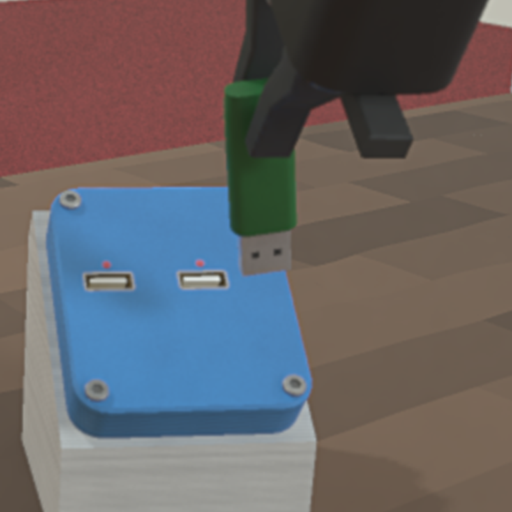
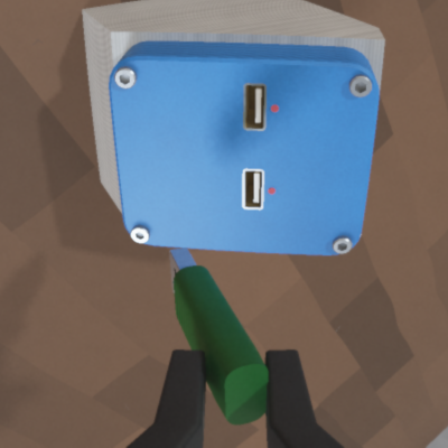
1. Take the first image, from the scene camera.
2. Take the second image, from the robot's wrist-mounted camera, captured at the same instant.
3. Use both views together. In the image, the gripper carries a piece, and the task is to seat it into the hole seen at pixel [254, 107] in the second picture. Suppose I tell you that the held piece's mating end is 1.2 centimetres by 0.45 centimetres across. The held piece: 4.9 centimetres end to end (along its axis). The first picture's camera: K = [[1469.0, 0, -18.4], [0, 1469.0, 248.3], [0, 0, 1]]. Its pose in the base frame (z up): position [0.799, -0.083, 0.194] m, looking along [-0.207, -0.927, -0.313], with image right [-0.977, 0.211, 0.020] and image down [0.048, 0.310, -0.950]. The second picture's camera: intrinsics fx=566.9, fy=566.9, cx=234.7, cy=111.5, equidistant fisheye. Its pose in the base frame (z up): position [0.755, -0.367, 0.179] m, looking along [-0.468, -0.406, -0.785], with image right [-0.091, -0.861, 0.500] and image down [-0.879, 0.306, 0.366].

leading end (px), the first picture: x=265, y=269
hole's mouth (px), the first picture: x=108, y=281
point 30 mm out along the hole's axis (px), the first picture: x=126, y=210
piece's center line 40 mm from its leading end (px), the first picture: x=258, y=120
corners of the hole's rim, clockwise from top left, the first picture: x=84, y=274, x=130, y=273, x=133, y=288, x=86, y=289
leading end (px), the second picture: x=179, y=269
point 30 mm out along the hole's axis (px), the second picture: x=246, y=165
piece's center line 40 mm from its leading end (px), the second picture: x=231, y=367
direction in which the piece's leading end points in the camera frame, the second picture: [-0.33, -0.24, 0.91]
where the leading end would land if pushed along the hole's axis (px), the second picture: x=195, y=207
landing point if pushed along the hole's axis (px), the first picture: x=240, y=331

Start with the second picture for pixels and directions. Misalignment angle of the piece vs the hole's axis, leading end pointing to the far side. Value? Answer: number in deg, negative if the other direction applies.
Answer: 15

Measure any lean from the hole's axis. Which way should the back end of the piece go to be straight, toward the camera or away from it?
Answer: Away from the camera, by 15°.

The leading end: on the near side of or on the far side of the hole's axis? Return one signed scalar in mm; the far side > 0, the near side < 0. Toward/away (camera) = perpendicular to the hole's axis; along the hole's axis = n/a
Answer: 35.0

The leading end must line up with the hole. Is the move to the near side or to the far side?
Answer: near side

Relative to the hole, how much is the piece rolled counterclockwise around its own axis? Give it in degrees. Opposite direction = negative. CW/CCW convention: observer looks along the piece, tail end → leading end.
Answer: 0

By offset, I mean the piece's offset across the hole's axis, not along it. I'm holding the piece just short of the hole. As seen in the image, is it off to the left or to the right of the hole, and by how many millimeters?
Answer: To the left, 10.0 mm

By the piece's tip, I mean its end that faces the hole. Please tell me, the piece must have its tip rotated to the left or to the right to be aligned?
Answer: To the right.
